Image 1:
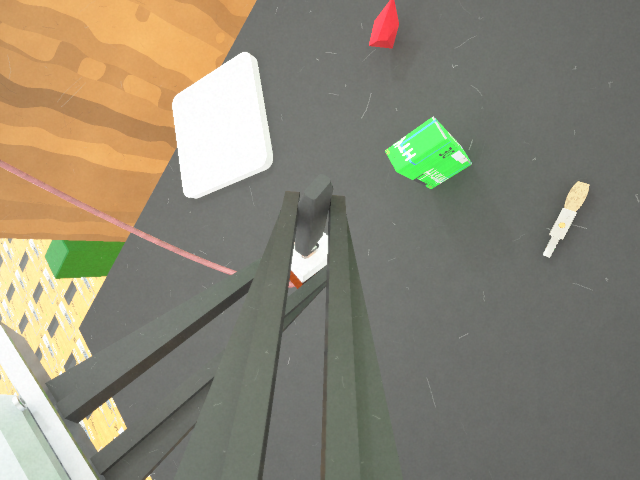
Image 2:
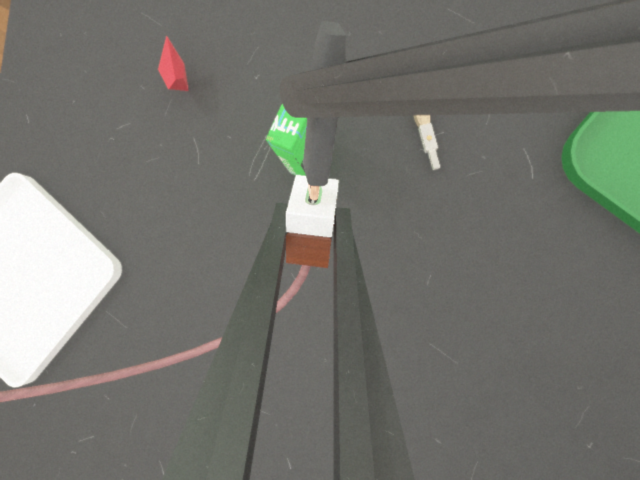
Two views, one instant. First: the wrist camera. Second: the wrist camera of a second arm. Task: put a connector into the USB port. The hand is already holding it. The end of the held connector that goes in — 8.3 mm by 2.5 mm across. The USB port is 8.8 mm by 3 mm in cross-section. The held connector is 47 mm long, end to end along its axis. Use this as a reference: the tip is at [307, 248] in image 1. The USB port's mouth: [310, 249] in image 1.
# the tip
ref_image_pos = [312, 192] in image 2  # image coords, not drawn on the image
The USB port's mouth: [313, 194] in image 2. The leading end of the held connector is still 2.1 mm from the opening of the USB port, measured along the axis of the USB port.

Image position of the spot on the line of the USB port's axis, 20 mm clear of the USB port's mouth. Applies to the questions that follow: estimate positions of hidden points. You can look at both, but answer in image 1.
[312, 226]
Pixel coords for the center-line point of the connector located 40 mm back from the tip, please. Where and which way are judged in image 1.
[315, 198]
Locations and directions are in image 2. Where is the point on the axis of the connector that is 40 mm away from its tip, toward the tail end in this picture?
[328, 60]
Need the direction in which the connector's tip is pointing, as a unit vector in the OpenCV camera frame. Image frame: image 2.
[-0.10, 0.72, 0.69]
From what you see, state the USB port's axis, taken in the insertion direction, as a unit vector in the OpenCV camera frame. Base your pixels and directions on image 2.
[-0.05, 0.72, 0.69]
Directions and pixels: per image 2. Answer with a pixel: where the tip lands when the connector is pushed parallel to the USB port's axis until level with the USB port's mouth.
[312, 197]
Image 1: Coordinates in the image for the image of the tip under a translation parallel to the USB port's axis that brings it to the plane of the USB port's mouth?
[307, 250]
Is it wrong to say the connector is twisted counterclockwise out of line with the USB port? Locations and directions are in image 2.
No
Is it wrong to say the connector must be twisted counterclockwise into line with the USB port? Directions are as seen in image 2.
Yes
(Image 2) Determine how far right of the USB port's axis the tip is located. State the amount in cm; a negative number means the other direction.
-0.04
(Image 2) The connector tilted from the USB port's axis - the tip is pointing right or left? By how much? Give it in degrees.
Left, 2.8°
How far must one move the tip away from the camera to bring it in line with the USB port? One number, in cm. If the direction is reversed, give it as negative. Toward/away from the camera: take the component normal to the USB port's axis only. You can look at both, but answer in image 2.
+0.13
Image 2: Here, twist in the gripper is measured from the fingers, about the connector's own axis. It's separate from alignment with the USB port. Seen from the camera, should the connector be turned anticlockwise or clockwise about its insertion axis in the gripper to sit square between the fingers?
Anticlockwise
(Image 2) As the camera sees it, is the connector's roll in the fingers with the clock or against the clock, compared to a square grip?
with the clock
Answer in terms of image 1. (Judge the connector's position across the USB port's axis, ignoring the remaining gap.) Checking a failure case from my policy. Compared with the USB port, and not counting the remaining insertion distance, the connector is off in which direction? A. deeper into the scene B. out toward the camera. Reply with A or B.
B
